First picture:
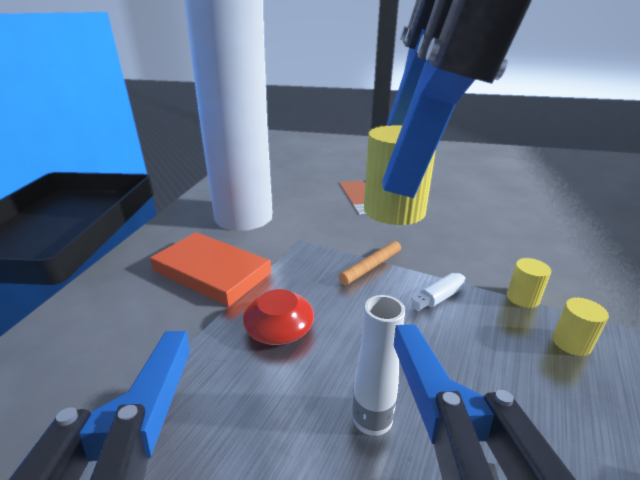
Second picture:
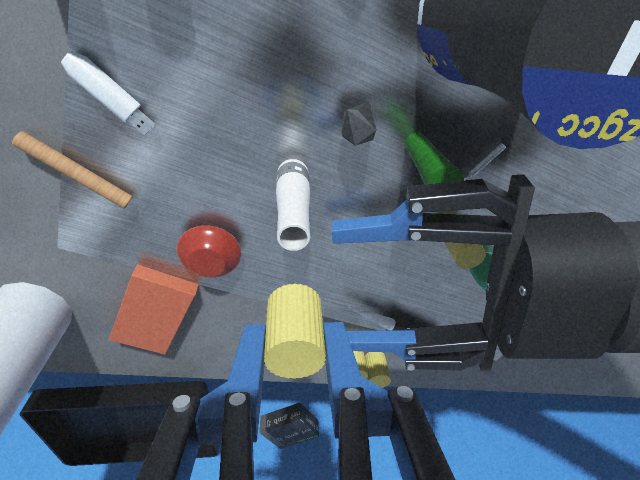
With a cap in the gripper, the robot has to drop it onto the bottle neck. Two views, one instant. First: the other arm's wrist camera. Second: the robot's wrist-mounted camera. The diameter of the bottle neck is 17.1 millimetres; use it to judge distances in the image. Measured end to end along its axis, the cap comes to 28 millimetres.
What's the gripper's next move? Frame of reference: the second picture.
It's lined up and straight, so slide it straight on.
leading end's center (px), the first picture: (394, 210)
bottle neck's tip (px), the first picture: (384, 307)
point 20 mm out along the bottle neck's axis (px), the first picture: (388, 268)
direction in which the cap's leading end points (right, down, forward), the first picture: [0.00, 0.86, 0.51]
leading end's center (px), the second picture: (294, 303)
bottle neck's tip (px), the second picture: (293, 238)
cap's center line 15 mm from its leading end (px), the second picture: (294, 331)
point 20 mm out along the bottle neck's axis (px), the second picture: (294, 263)
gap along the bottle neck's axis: 4.56 cm
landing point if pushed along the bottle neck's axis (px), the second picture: (293, 238)
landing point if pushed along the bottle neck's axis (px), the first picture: (383, 307)
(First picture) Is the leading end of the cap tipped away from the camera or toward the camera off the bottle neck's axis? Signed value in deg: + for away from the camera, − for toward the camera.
0.0
